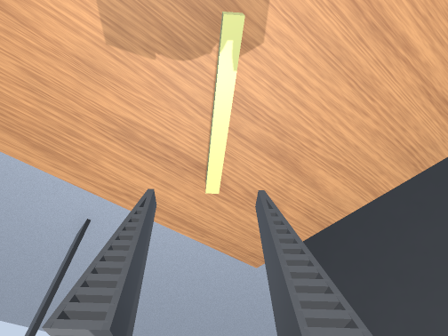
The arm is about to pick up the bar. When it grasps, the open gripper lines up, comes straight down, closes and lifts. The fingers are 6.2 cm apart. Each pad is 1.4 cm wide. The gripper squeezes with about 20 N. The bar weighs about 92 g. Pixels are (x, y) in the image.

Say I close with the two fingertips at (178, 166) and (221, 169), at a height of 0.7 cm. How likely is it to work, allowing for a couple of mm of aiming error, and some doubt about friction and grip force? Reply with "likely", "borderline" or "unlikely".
borderline
